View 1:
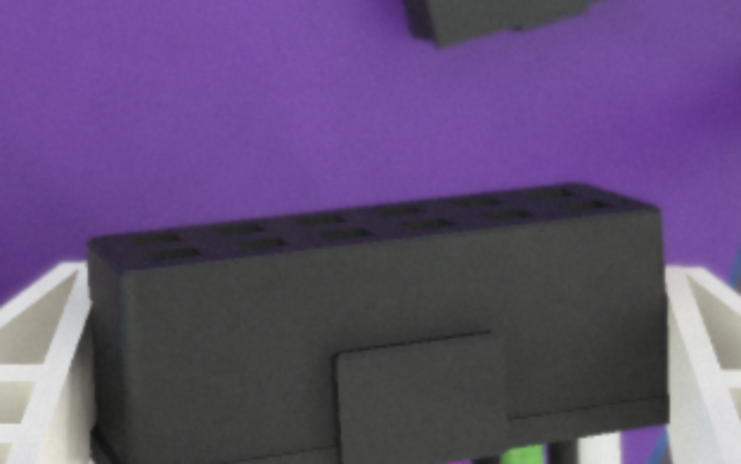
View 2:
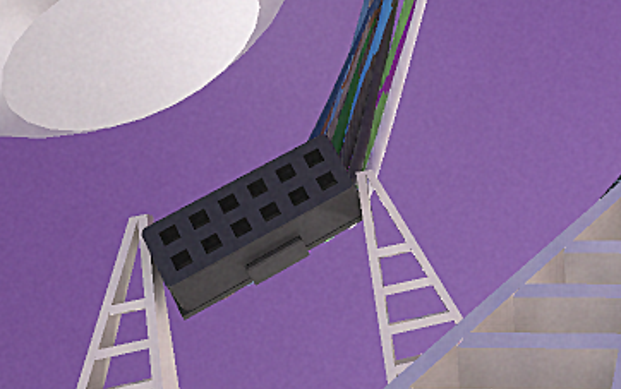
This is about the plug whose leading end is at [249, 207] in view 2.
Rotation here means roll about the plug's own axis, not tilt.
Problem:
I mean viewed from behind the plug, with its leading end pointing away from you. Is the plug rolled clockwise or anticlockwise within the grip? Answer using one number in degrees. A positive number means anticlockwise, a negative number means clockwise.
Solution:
-18.7
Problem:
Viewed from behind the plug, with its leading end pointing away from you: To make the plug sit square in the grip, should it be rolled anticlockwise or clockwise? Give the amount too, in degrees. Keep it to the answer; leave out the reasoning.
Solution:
18.7° anticlockwise
